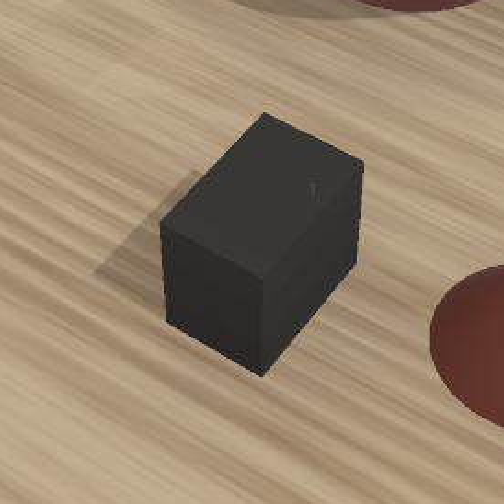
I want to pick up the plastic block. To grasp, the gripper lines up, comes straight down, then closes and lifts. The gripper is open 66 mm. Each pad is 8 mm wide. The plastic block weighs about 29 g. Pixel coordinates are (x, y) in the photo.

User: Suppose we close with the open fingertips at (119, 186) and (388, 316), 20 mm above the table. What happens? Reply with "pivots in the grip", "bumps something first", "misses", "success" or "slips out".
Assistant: success
